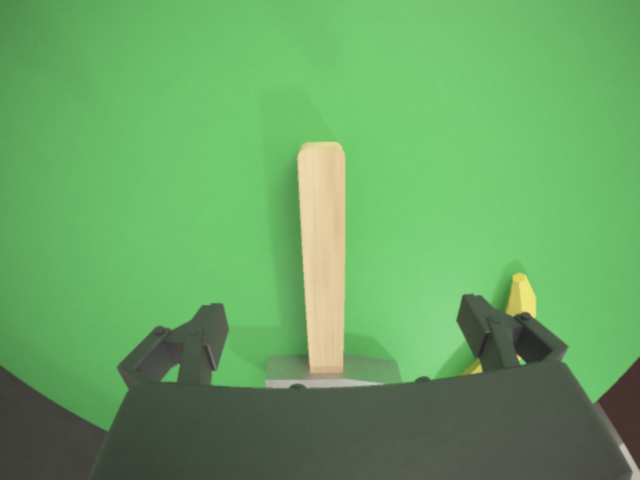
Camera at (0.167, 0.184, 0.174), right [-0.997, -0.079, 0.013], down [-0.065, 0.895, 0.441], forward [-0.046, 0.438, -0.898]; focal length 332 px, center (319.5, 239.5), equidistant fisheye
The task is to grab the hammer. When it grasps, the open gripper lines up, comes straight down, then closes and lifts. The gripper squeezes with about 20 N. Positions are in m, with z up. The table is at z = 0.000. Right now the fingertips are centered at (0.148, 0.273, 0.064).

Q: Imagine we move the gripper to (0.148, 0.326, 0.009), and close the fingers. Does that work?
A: Yes

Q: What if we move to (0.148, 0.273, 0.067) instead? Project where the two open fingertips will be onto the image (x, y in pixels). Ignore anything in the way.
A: (224, 321) and (461, 312)

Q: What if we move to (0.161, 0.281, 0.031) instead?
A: (216, 288) and (410, 283)

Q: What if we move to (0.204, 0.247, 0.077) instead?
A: (89, 270) and (345, 267)

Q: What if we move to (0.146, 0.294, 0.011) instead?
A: (250, 288) and (420, 282)

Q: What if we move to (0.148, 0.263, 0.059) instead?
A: (227, 291) and (461, 283)

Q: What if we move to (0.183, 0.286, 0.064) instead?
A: (158, 329) and (377, 329)

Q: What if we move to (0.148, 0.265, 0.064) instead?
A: (225, 302) and (463, 293)

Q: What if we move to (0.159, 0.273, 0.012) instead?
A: (228, 257) and (409, 252)
